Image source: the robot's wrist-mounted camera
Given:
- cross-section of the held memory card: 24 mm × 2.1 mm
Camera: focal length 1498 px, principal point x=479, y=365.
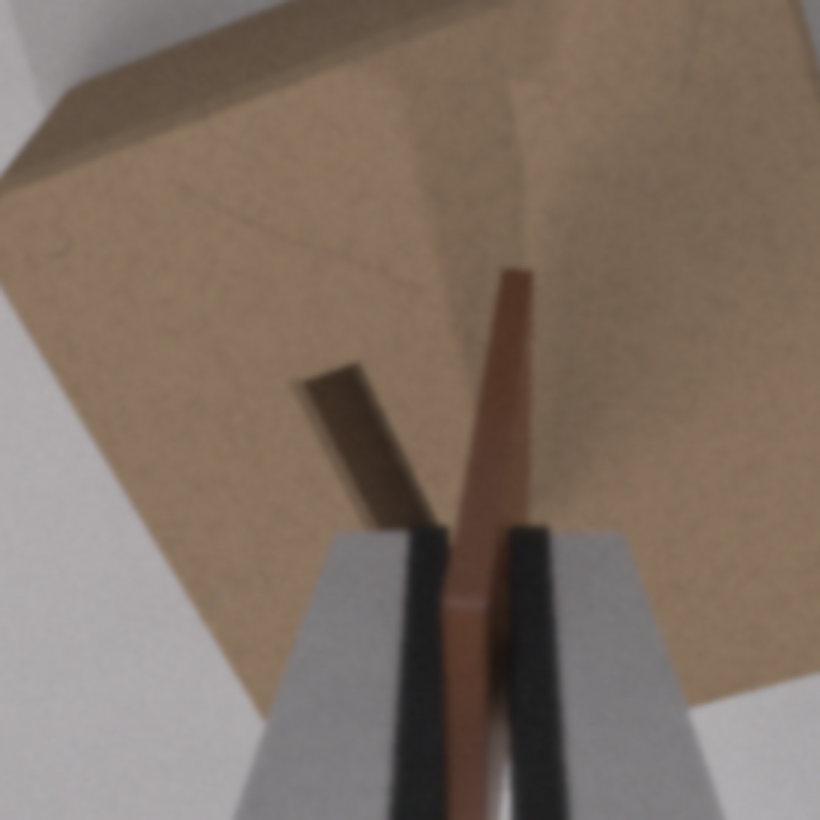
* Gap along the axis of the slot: 2.9 mm

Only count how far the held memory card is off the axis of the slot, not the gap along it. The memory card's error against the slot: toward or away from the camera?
Toward

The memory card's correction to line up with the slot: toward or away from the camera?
Away
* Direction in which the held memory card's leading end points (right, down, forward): [0.10, -0.54, 0.84]
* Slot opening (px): x=402, y=521
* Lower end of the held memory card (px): x=516, y=421

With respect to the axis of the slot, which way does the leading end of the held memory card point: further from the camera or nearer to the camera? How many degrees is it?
Nearer, 3°

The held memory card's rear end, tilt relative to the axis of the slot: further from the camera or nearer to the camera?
Further
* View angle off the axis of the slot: 36°

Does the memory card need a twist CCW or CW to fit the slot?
It needs a 21° twist CCW.

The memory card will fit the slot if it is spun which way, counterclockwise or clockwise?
counterclockwise

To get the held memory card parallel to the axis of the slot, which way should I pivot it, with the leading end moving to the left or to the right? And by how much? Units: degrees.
Left, 4°
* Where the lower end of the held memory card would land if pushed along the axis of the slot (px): x=515, y=400

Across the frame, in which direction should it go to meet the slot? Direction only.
left
